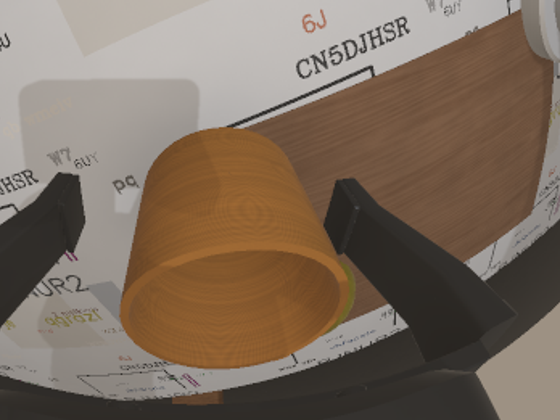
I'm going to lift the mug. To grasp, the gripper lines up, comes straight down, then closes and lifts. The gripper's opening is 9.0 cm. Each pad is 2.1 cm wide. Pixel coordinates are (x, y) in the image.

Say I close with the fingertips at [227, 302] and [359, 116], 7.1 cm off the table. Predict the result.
It's held firmly, and lifts cleanly.
